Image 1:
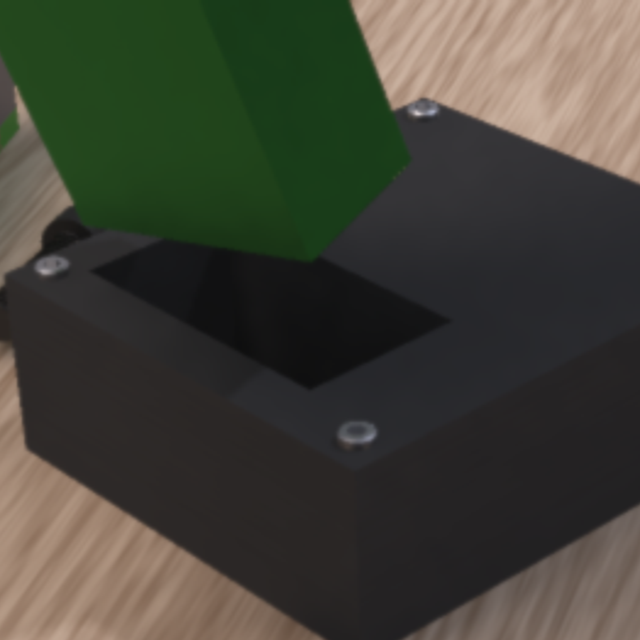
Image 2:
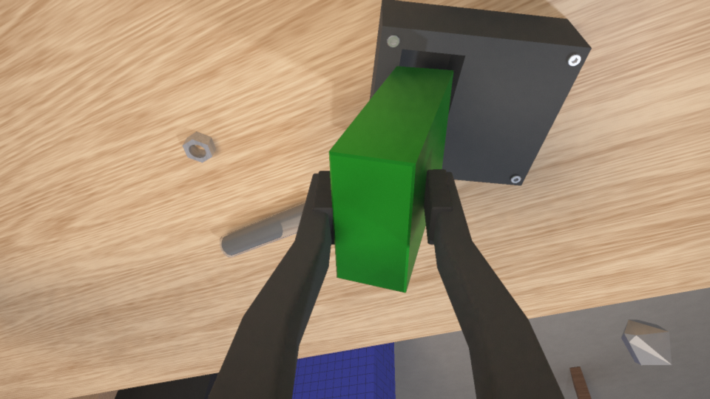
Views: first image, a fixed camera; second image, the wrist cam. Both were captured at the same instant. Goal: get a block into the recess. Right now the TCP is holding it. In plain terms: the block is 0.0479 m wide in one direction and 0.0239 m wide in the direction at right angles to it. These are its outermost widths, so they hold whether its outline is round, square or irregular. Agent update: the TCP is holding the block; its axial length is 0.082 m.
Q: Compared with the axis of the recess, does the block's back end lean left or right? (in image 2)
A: Left
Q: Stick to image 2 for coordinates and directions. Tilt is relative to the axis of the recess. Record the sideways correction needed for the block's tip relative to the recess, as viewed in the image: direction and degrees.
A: Left, 13.0°
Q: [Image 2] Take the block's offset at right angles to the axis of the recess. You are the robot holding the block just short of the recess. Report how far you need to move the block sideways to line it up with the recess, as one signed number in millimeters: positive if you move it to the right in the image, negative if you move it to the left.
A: +1.6 mm
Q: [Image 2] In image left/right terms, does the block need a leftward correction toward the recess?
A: No
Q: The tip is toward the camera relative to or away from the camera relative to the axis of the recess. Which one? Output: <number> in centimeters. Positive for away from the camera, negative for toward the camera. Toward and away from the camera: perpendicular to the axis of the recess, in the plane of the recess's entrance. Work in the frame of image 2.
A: -0.18
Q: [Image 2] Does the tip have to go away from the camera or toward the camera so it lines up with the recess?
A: Away
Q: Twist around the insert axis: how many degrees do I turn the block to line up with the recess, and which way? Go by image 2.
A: 7.7°, clockwise
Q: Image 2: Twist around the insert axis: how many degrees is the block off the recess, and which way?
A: 7.7°, counterclockwise
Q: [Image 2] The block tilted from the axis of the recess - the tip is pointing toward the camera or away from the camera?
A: Away
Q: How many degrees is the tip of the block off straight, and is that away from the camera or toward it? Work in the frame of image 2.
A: 13.2°, away from the camera
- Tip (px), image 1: [244, 197]
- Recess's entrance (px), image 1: [265, 295]
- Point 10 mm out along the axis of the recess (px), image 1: [262, 235]
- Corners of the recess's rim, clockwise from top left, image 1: [88, 270], [226, 211], [453, 320], [309, 390]
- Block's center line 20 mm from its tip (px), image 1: [193, 82]
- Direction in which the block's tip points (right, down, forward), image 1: [0.37, 0.72, 0.59]
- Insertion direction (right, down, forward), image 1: [0.06, 0.82, 0.57]
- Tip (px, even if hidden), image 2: [420, 121]
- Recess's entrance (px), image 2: [422, 104]
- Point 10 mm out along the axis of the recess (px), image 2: [423, 115]
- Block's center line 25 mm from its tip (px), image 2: [409, 145]
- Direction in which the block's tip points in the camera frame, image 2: [0.30, -0.55, 0.78]
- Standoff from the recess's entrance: 1.65 cm
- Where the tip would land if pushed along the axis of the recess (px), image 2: [418, 101]
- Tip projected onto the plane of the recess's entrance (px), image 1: [250, 297]
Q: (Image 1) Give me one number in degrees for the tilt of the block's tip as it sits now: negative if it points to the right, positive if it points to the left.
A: -18.1°
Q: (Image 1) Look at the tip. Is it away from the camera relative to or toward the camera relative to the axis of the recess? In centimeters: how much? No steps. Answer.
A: 0.03 cm toward
